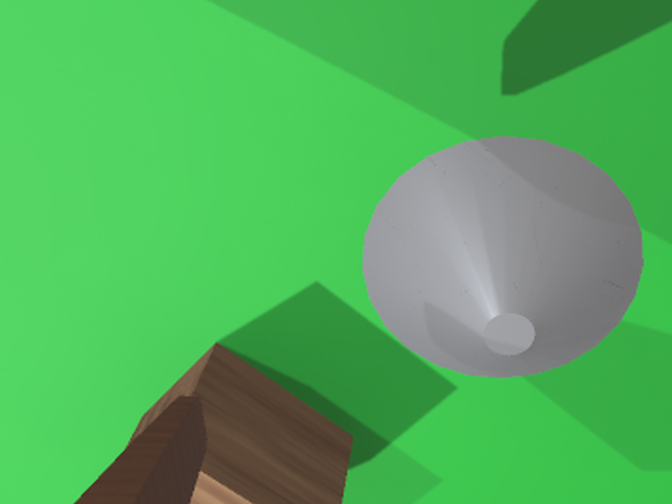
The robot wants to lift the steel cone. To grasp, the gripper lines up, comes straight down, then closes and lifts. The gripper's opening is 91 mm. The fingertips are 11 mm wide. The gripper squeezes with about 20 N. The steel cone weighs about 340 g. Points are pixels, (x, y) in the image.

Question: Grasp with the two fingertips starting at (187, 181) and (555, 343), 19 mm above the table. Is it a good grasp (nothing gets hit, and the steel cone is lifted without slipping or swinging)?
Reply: No.
